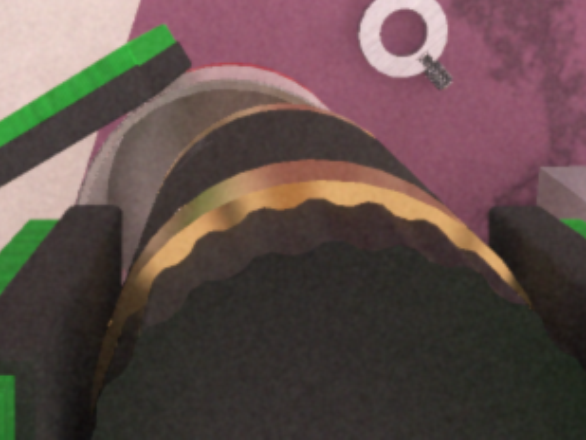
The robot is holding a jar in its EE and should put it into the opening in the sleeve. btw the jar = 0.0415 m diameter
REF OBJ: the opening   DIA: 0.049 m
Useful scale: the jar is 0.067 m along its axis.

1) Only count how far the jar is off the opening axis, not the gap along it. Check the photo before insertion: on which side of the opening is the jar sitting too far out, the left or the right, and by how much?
The right, 8.8 mm
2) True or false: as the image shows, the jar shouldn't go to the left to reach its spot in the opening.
False
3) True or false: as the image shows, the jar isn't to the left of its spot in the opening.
True
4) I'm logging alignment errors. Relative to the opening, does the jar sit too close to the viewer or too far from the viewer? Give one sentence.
It sits too close to the viewer.
